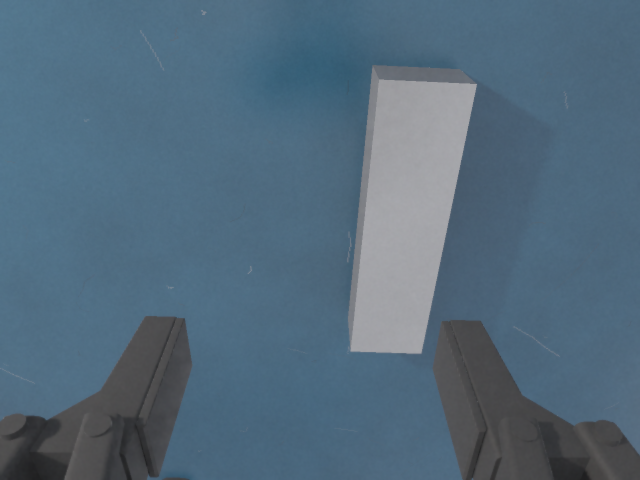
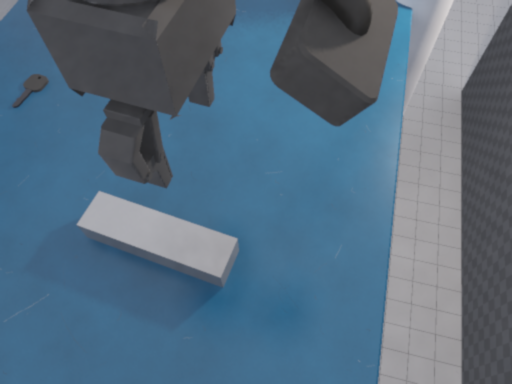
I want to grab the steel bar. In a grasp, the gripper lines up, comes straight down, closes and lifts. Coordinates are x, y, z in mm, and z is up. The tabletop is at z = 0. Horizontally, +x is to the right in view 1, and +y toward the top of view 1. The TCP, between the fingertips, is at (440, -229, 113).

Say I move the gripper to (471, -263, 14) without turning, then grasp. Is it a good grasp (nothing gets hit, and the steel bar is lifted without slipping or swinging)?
Yes

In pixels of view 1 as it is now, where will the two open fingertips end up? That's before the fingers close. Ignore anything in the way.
(315, 246) and (448, 248)

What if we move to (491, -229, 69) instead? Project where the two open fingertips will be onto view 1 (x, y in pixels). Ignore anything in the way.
(376, 246) and (563, 248)

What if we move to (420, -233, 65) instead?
(163, 251) and (346, 254)

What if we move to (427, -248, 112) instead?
(150, 392) and (377, 394)

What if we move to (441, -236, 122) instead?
(187, 390) and (443, 393)

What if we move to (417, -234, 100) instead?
(118, 323) and (341, 326)

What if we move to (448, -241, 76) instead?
(244, 290) and (433, 292)
